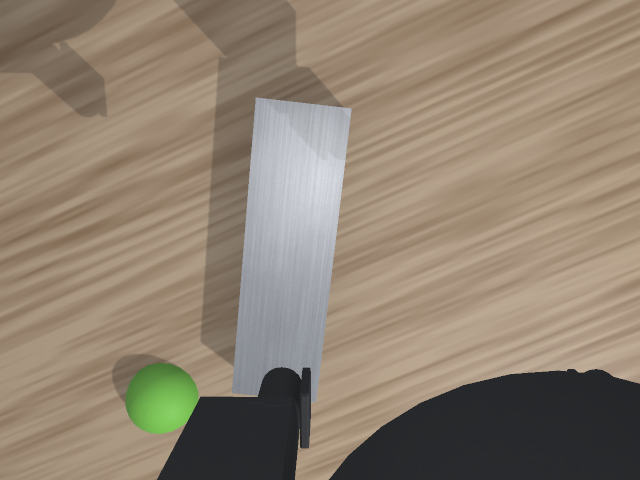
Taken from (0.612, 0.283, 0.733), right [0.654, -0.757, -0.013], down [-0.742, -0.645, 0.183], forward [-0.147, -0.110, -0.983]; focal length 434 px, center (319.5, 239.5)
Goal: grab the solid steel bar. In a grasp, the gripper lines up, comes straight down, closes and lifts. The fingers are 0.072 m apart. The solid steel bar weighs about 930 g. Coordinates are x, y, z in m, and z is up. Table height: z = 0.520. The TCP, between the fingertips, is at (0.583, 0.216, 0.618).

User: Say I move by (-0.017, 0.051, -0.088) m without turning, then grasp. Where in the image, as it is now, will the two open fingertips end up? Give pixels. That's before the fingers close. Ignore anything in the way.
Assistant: (213, 255) and (364, 255)

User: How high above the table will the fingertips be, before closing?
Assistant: 0.010 m

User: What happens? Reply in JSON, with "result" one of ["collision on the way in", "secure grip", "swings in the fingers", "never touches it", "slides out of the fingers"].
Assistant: {"result": "secure grip"}

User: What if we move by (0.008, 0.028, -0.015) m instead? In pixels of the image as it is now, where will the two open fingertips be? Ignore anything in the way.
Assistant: (262, 294) and (495, 295)

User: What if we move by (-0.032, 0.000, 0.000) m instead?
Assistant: (241, 465) and (484, 467)
